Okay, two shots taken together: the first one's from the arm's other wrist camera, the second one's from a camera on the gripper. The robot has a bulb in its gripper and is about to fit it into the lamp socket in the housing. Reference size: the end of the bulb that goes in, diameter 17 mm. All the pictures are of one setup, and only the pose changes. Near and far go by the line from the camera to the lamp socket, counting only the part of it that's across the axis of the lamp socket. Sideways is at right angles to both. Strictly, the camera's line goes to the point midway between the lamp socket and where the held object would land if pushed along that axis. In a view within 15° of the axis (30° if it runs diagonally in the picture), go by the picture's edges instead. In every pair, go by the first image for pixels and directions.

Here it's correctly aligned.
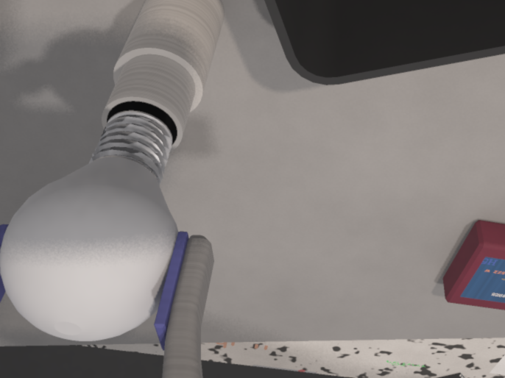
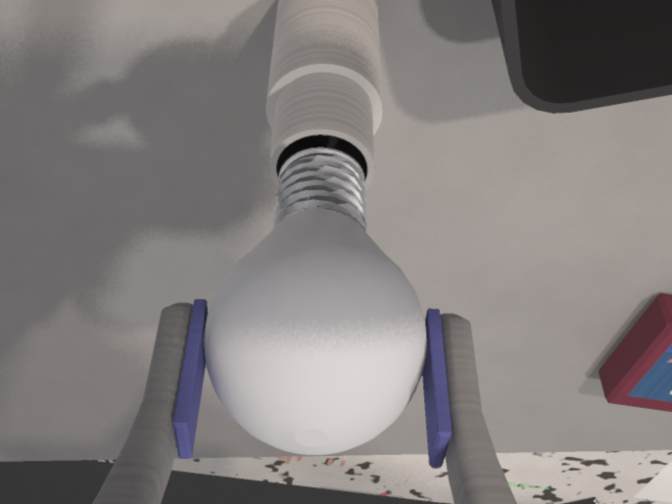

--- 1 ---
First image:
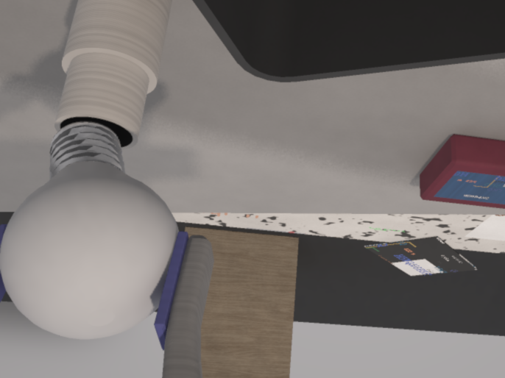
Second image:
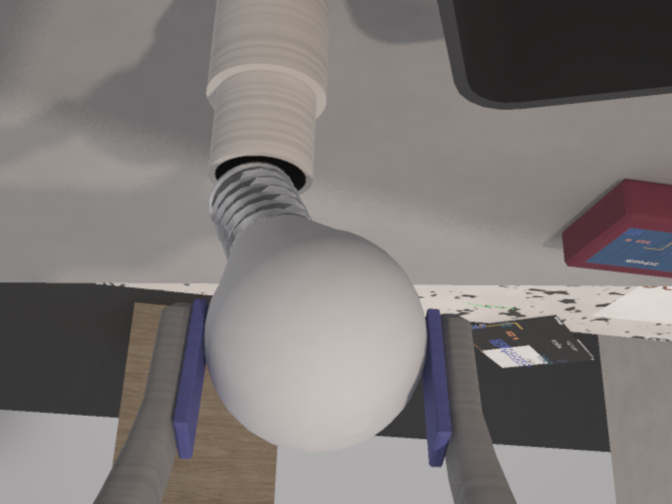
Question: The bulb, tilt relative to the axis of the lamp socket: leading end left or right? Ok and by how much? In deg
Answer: left, 9.9°
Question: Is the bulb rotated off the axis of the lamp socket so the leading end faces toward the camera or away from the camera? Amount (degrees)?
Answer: away, 31.3°
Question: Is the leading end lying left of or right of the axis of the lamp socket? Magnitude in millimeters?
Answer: left, 1.8 mm
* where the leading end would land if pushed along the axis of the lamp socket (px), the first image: (89, 132)

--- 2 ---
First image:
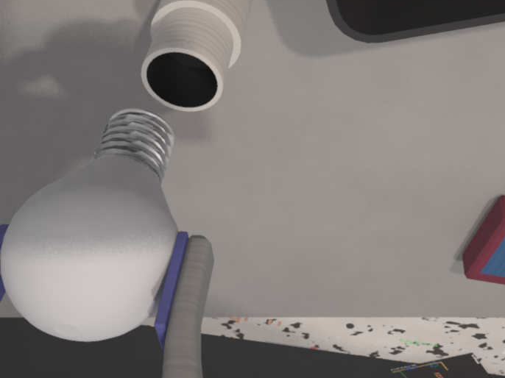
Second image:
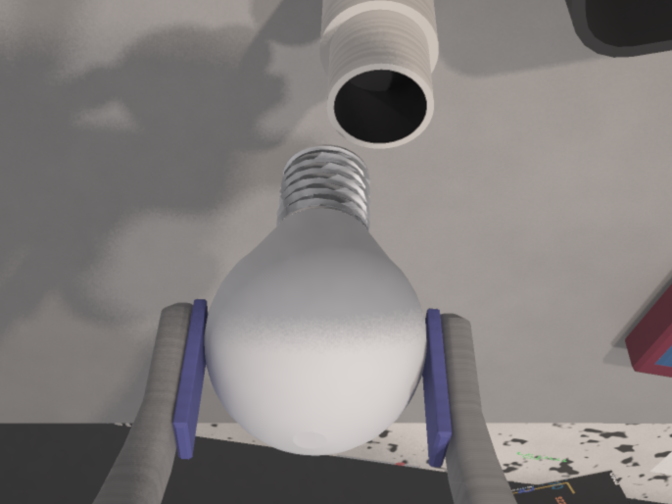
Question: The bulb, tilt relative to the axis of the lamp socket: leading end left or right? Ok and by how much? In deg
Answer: right, 0.2°
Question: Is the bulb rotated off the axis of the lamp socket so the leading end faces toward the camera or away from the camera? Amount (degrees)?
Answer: toward, 1.2°
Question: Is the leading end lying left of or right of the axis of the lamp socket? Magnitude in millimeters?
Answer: left, 5.0 mm
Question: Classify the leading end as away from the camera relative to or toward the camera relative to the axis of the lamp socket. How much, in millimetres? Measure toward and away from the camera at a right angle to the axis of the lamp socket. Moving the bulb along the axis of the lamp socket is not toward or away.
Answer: away, 12.7 mm
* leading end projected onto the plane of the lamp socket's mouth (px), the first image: (150, 108)

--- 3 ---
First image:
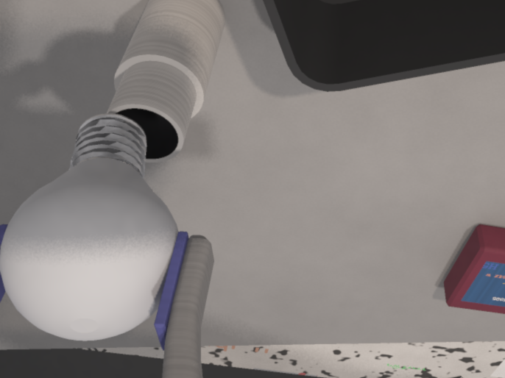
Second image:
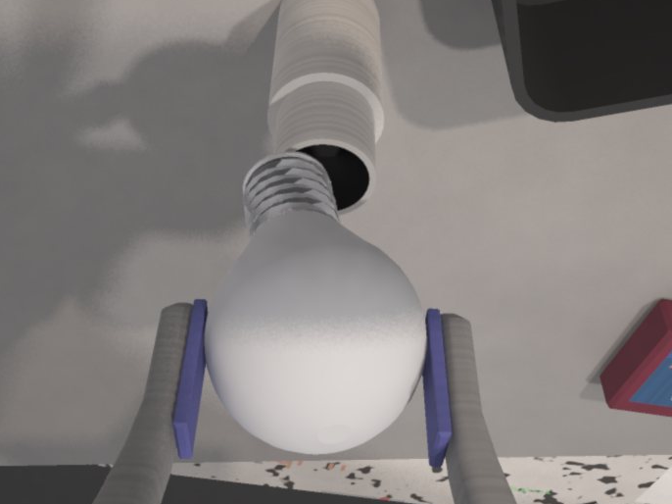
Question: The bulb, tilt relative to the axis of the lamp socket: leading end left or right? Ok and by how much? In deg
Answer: left, 8.7°
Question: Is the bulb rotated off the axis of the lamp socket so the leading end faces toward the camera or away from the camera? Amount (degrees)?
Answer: away, 6.2°
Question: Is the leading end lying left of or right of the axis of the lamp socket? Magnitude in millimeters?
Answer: left, 6.6 mm
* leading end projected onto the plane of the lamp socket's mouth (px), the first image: (114, 133)

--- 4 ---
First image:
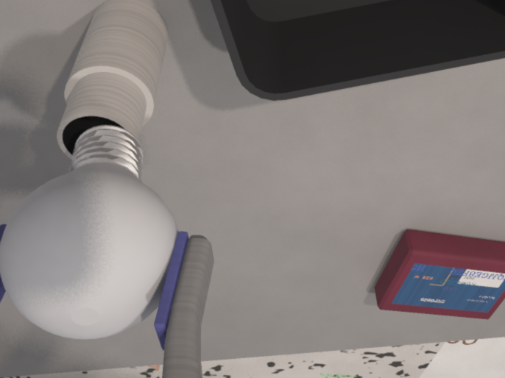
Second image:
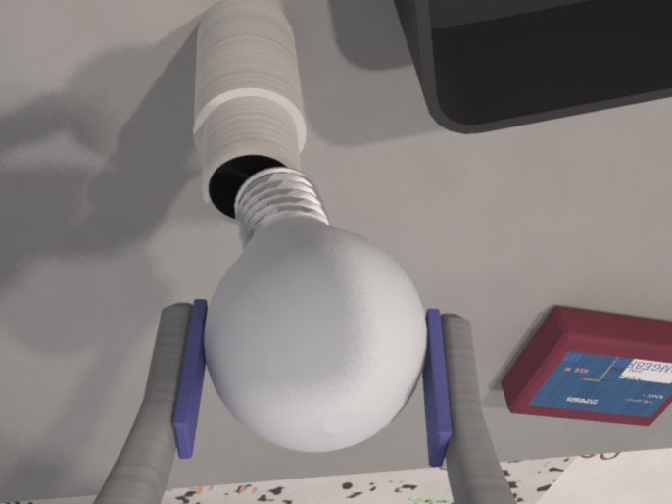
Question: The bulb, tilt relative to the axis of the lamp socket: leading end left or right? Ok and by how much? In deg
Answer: left, 3.6°
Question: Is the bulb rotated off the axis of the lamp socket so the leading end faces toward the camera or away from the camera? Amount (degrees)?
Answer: away, 8.4°
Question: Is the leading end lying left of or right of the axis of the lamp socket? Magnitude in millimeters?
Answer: right, 3.3 mm
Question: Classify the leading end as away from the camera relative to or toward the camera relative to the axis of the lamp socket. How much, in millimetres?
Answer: toward, 3.8 mm
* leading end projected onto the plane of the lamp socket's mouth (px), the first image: (113, 135)
